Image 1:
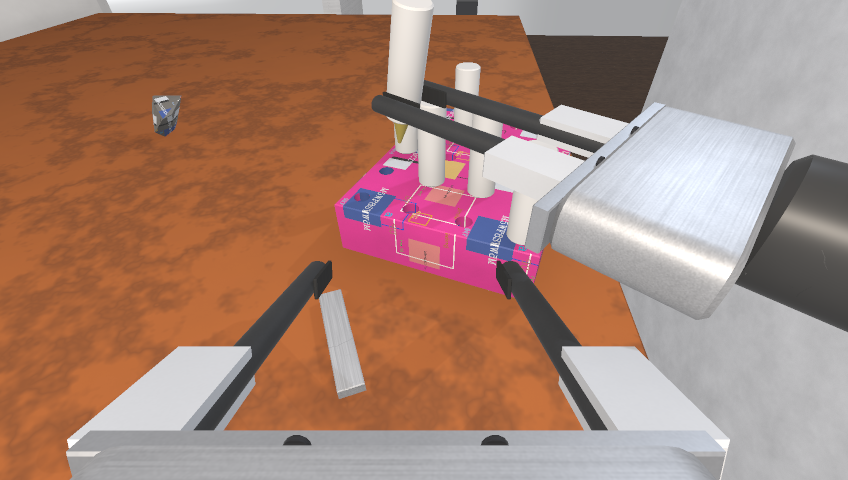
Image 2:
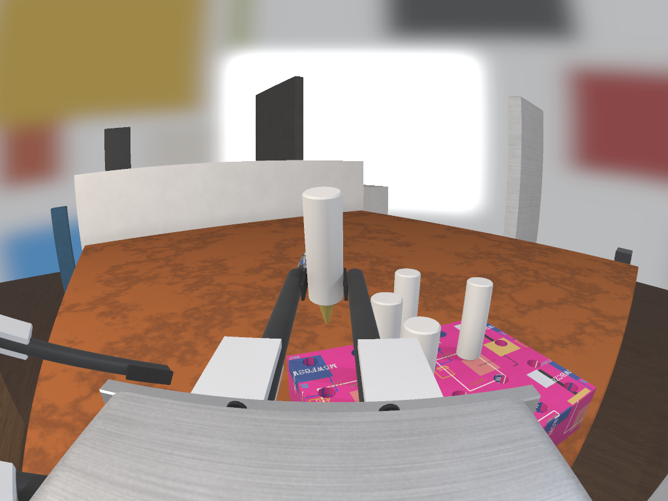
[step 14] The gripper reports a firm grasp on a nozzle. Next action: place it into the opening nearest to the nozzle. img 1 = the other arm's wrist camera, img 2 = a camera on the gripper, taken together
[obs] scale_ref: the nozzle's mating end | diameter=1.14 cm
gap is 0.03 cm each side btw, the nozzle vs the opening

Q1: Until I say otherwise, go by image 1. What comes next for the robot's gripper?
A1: Tilt the nozzle's top 8° left and 10° away from the camera, pivoting on its leading end. Move the nozzle 5.2 mm right and 6.0 mm toward the camera. Then push it straight in.
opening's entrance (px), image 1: (410, 208)
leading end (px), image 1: (399, 142)
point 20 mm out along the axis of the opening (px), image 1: (409, 184)
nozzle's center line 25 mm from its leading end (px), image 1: (402, 107)
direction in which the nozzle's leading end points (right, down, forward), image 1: [-0.13, 0.63, 0.76]
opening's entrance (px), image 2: (326, 392)
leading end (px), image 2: (327, 322)
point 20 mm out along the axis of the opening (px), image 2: (326, 368)
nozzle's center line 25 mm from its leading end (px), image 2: (325, 288)
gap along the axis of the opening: 48.5 mm
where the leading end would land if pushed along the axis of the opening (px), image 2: (327, 385)
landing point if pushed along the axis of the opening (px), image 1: (403, 204)
